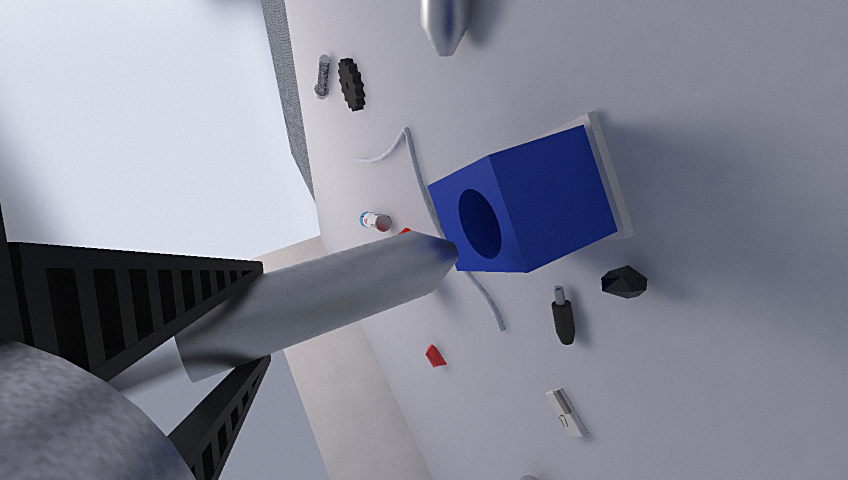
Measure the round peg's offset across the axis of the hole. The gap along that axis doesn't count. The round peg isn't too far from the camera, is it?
Yes, it is.
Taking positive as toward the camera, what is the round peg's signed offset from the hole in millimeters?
-2.1 mm
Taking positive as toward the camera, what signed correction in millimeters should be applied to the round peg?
+2.1 mm
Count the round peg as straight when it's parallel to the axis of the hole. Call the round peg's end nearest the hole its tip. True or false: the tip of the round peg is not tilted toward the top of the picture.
True
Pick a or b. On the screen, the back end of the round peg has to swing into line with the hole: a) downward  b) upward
a
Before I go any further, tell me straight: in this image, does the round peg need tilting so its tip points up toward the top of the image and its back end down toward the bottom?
Yes
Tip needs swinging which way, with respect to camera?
Toward the camera.
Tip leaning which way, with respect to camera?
Away from the camera.
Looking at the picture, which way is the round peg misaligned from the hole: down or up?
Down
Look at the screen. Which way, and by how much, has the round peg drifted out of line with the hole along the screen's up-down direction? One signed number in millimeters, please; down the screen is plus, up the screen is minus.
+6.9 mm
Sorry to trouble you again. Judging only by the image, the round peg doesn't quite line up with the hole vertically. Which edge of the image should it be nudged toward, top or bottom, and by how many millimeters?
Top, 6.9 mm
